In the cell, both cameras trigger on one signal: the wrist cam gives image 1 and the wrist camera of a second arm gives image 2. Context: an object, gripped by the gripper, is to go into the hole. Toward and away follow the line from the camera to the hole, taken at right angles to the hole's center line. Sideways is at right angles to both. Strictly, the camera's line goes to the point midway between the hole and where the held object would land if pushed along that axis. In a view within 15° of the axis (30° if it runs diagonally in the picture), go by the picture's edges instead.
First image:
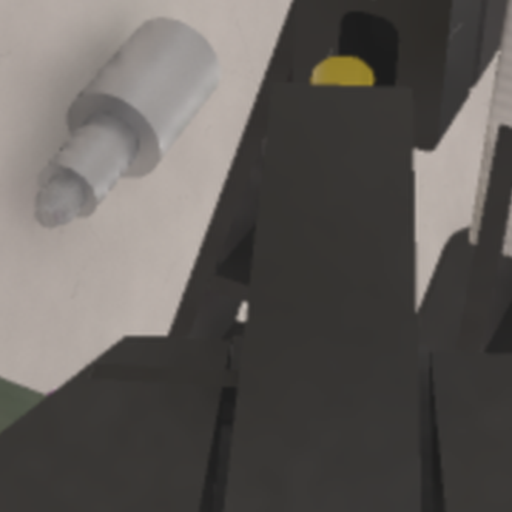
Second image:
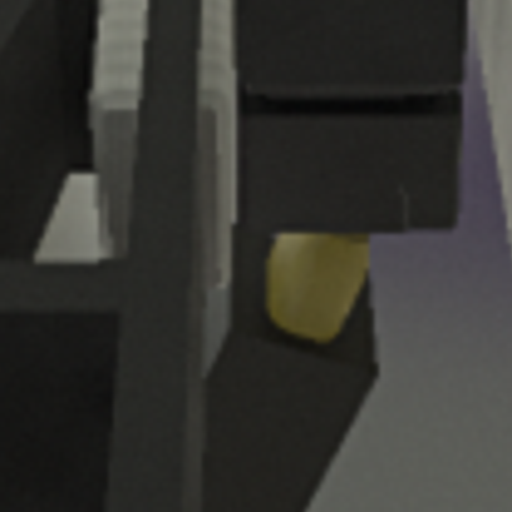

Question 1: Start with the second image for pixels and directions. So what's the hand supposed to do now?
Swing the object's rear end 22° right, pivoting on its tip. Then guide it straight in.
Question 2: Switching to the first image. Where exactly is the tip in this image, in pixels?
[342, 86]
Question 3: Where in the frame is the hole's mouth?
[367, 55]
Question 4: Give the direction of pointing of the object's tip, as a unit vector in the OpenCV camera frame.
[0.08, -0.64, 0.76]
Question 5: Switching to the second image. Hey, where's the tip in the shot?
[343, 212]
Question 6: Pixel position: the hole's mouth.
[342, 149]
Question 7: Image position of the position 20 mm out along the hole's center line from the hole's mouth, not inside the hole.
[338, 412]
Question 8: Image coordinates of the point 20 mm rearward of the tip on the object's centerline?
[222, 453]
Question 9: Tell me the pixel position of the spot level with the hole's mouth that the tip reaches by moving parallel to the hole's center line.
[344, 148]
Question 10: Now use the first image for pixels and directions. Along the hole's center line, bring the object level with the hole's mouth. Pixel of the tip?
[366, 55]
